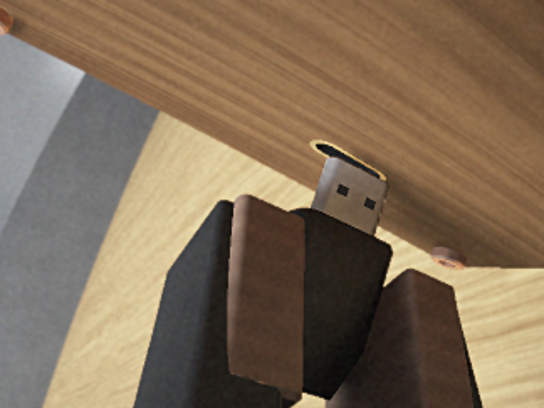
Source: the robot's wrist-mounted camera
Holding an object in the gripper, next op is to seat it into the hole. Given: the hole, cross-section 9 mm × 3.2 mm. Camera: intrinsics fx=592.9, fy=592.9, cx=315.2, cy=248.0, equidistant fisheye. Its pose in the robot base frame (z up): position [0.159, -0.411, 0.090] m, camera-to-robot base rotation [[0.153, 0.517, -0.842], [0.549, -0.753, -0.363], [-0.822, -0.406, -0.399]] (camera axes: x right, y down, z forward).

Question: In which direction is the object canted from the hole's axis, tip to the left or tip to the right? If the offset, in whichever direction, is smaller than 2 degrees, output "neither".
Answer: Left

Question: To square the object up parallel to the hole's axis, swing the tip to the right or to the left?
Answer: Right

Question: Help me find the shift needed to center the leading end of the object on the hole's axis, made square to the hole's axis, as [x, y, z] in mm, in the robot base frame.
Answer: [-2.8, -2.0, 0.1]

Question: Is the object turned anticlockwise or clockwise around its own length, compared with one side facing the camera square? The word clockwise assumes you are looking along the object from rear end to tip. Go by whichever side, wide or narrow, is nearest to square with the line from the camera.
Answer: Clockwise

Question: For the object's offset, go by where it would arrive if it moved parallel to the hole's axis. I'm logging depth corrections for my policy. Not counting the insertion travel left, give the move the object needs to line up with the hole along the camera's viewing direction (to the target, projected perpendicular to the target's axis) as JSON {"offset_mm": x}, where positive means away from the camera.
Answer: {"offset_mm": 3.1}

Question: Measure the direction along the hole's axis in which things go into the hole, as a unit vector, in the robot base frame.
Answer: [-0.58, 0.81, 0.00]

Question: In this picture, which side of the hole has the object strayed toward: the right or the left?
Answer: It has strayed toward the right.

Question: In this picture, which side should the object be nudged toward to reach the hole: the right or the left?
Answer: It should be nudged toward the left.

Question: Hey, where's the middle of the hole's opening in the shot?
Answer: (348, 161)

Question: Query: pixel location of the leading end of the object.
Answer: (359, 171)

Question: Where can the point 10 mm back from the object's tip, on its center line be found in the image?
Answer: (332, 254)

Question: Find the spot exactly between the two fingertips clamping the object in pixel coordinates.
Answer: (315, 283)

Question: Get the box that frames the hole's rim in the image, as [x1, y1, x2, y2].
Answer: [315, 143, 380, 178]

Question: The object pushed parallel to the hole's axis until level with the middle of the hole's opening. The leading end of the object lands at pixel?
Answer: (364, 157)

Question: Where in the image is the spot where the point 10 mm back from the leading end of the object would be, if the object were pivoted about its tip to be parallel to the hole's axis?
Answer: (327, 253)

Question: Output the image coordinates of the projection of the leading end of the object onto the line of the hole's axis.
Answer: (343, 174)
